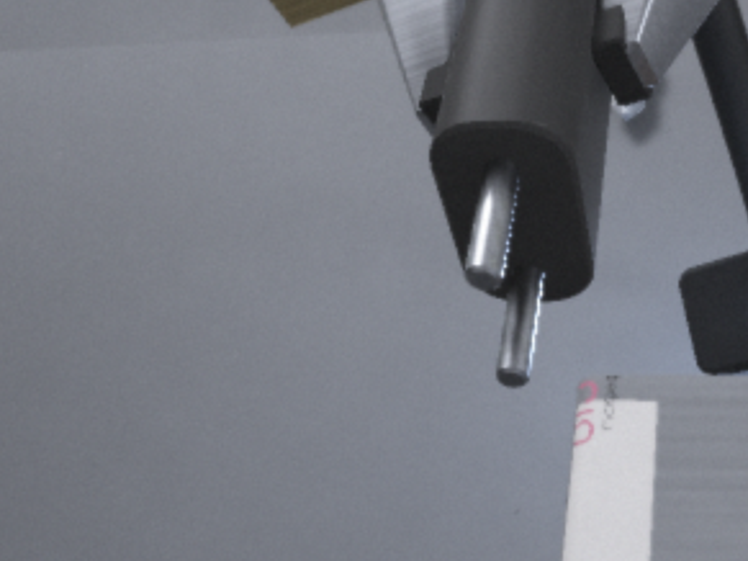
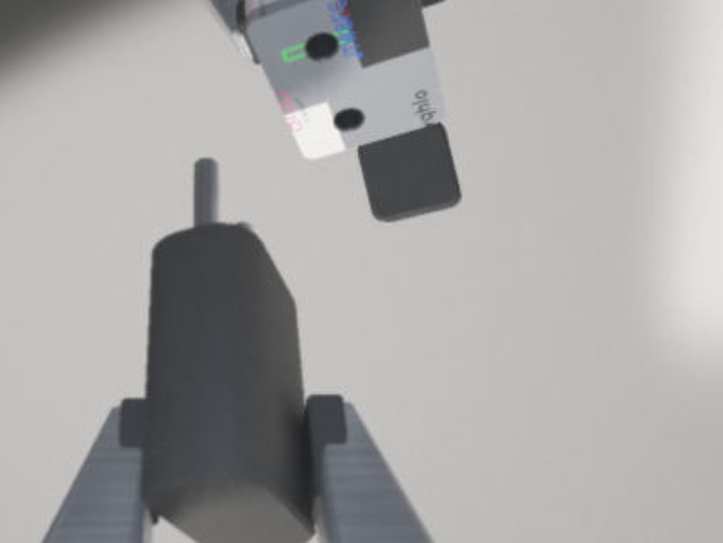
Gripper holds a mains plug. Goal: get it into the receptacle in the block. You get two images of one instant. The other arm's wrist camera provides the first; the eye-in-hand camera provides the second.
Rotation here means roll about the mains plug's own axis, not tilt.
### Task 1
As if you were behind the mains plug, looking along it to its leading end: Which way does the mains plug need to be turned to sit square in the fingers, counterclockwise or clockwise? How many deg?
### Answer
19.2° clockwise
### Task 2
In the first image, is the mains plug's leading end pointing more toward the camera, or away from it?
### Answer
toward
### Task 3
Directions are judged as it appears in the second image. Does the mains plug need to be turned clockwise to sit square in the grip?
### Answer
yes
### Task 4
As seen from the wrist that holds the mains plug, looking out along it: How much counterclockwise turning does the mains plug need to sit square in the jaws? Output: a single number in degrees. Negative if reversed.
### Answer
-19.2
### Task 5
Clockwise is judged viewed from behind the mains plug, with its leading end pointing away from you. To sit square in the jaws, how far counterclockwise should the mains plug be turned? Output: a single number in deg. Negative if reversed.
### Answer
-19.2
